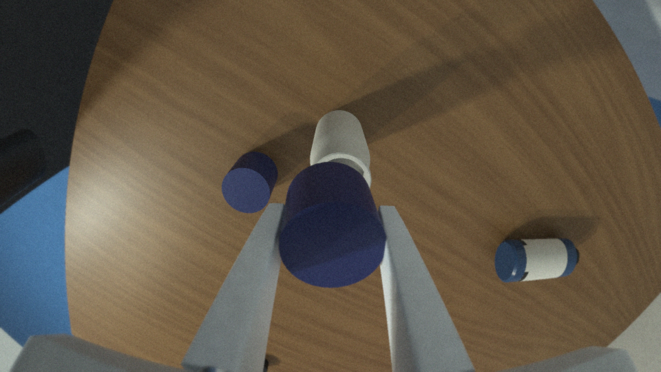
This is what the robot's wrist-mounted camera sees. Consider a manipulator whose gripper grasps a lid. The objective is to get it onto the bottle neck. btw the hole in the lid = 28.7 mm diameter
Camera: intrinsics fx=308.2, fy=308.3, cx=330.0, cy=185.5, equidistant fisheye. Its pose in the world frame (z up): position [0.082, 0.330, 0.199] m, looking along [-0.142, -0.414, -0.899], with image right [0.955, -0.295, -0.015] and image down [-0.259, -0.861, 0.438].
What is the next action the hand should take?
Swing the lid's back end 4 degrees left, pivoting on its leading end. Shift the lid 4.9 mm right and 1.1 mm to the far side. Then slide it straight on.
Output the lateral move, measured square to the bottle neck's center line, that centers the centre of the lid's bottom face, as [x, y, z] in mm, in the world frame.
[4.3, -2.5, 0.0]
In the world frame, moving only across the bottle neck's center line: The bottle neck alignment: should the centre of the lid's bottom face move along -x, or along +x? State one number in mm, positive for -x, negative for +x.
-4.3
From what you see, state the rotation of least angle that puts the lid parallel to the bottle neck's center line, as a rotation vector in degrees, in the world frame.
[-1, -3, 0]
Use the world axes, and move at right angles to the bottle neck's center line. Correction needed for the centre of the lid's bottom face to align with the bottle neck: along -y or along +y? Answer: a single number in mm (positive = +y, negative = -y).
-2.5
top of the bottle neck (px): (340, 181)
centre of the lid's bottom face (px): (328, 201)
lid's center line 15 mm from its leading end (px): (330, 222)
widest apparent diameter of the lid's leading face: 84 px
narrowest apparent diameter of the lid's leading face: 74 px
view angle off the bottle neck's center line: 25 degrees
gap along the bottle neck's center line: 19.7 mm
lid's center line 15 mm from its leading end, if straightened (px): (328, 222)
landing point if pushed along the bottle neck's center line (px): (329, 179)
